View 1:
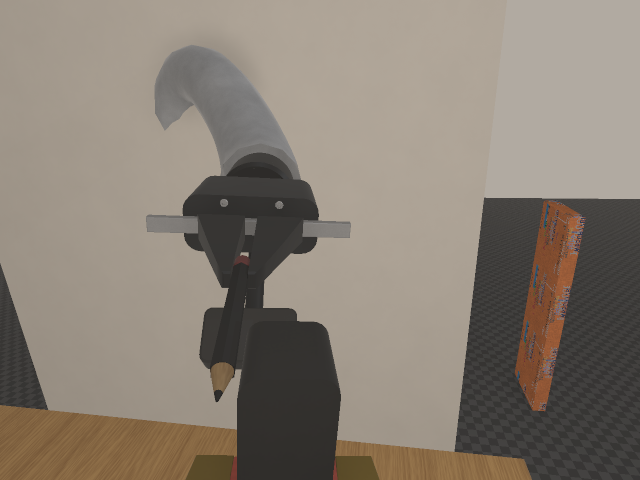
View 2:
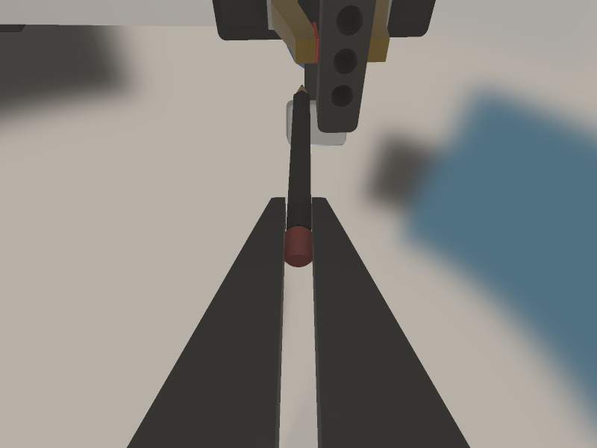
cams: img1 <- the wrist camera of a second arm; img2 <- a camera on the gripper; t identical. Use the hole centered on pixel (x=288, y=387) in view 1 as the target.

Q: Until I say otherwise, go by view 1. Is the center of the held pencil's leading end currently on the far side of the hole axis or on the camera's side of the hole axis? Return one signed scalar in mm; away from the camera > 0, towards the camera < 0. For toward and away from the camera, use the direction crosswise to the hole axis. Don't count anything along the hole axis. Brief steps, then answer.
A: Leading end at (216, 401), hole at (288, 387)
Gap along the axis ≈ 2.9 mm
Pushed straight in, it lands at (215, 408)
Its miss has a component of 24.9 px away from the camera
Scale that way ≈ 3.16 px/mm
Offset = 24.9 / 3.16 = 7.9 mm
So: +7.9
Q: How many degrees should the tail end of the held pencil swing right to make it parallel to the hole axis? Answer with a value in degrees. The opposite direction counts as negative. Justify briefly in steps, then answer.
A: Leading end at (216, 401)
50 mm back along its center line: (234, 306)
If it were straight, that would be at (236, 309)
The difference has a component of 2.6 px left
At about 2.63 px/mm, that's 2.6 / 2.63 = 1.0 mm
Its tail end leans asin(1.0 / 50) = 1° that way, so its leading end points right
So: +1
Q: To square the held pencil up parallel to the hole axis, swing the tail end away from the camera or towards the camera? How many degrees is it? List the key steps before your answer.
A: Leading end at (216, 401)
50 mm back along its center line: (234, 306)
If it were straight, that would be at (236, 309)
The difference has a component of 2.6 px towards the camera
At about 2.3 px/mm, that's 2.6 / 2.3 = 1.1 mm
Its tail end leans asin(1.1 / 50) = 1° that way, so its leading end points away from the camera
So: Away, 1°
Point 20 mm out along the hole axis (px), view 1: (287, 343)
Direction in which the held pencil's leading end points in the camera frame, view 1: [0.11, 0.34, -0.93]
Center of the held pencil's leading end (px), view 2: (302, 85)
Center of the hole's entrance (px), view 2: (342, 96)
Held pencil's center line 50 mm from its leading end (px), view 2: (300, 155)
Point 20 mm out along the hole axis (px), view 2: (346, 119)
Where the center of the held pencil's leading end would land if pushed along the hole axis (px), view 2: (302, 82)
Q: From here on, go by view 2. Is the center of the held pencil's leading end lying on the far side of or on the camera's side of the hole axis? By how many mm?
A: Camera's side, 9.3 mm
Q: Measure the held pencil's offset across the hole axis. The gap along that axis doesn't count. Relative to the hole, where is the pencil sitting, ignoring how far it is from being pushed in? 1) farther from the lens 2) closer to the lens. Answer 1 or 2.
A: 2
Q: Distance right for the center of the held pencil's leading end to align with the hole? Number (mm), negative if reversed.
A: +17.6
